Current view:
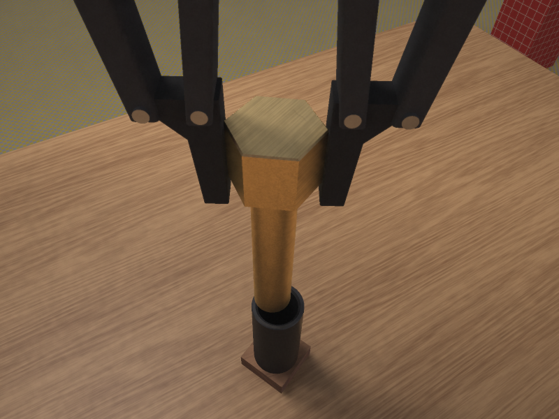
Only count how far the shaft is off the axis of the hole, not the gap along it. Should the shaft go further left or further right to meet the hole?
right
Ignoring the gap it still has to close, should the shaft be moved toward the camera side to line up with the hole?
Yes
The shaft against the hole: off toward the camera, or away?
away
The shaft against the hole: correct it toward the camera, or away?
toward the camera
